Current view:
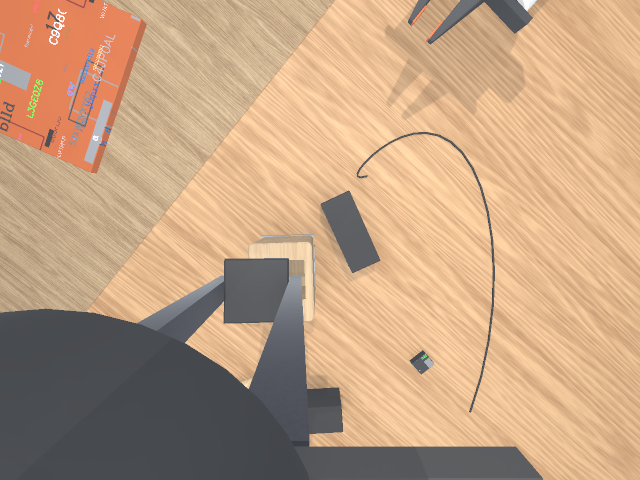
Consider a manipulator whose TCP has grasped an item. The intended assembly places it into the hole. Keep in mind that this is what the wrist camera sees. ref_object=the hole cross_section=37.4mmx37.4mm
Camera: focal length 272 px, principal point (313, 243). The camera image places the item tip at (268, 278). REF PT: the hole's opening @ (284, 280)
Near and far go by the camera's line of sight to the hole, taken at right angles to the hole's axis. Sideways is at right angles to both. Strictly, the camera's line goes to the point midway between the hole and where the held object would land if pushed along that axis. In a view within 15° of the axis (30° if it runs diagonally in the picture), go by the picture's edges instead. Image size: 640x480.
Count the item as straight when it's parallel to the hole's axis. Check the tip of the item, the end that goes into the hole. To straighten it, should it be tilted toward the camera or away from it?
Toward the camera
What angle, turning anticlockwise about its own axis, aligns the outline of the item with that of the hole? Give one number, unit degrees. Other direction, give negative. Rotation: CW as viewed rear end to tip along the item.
2
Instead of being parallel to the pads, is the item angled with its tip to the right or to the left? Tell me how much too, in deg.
left, 5 degrees
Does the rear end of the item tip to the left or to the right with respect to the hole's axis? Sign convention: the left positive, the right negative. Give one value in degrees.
0
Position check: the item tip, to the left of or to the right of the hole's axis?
left
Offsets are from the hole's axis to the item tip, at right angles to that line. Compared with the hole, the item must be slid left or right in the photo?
Right
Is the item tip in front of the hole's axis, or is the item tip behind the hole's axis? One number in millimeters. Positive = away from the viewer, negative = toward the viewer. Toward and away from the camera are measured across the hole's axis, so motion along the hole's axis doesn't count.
-3.4
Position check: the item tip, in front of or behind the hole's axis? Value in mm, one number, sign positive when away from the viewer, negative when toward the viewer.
-3.4
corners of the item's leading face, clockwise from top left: (248, 259), (287, 259), (287, 297), (248, 298)
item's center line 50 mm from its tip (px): (262, 284)
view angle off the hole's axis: 16 degrees
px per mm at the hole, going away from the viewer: 1.1
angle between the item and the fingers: 11 degrees
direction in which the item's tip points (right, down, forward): [-0.09, 0.05, 0.99]
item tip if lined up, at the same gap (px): (280, 290)
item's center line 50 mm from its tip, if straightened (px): (253, 298)
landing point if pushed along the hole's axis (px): (274, 270)
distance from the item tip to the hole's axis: 13.5 mm
